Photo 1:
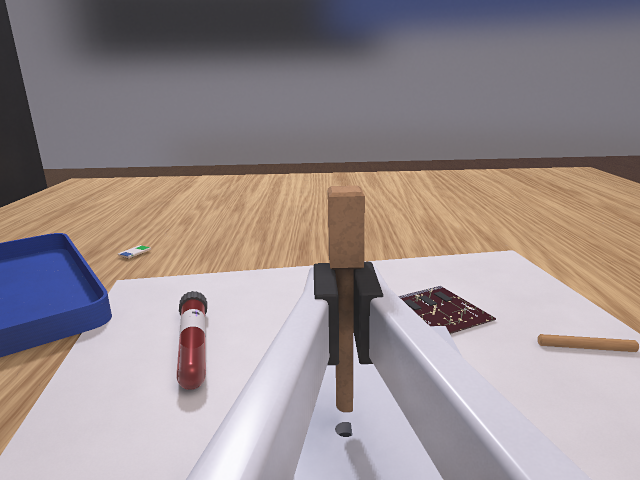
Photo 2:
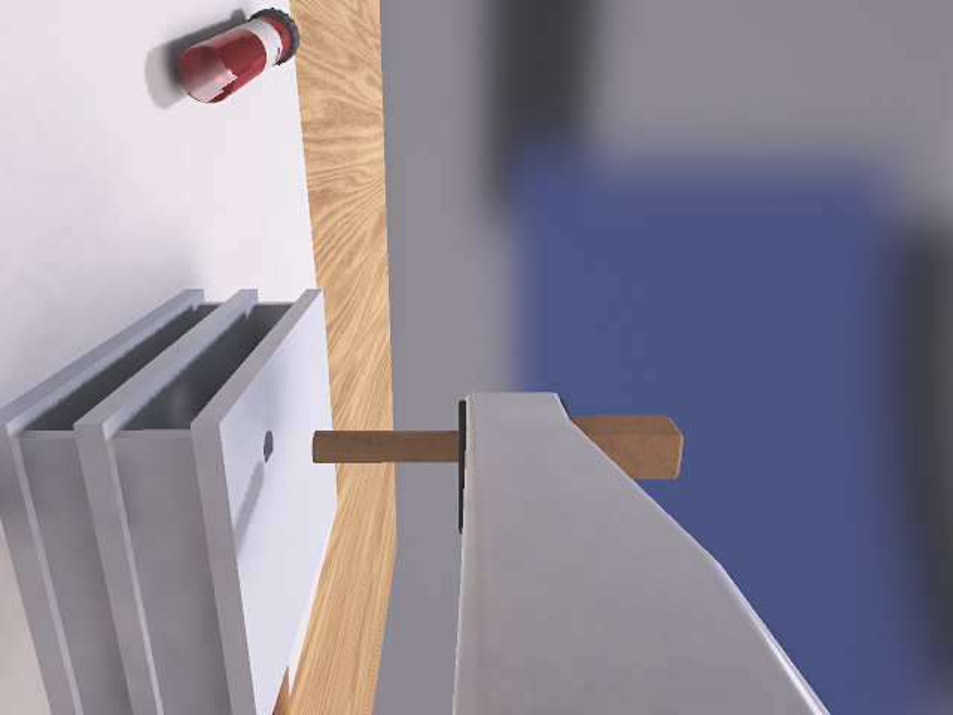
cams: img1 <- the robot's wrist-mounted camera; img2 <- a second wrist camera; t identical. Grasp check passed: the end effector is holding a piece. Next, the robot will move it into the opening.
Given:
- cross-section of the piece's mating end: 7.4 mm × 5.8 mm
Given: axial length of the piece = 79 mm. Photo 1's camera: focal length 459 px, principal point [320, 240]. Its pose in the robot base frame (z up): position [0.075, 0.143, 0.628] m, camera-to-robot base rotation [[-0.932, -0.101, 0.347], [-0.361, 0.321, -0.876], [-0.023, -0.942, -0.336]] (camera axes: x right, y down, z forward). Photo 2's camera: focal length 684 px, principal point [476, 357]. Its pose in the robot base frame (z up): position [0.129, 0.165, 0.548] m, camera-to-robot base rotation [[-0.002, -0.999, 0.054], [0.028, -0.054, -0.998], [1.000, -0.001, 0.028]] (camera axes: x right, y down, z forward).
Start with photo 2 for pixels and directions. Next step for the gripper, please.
Shift the piece 0.9 mm closer to the camera. Then guide it straight in.
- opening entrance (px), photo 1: [345, 429]
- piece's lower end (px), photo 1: [346, 405]
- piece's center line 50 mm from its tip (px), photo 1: [345, 276]
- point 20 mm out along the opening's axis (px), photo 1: [345, 382]
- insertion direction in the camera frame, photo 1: [0.02, 0.94, 0.34]
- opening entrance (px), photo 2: [268, 447]
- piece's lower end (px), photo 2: [315, 447]
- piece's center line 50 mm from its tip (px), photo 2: [545, 446]
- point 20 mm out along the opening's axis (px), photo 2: [362, 447]
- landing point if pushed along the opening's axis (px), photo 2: [269, 448]
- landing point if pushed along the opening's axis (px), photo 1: [346, 427]
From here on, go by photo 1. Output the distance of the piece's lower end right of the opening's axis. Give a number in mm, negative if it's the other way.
0.4
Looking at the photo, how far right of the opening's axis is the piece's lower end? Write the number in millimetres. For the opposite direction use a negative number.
0.4
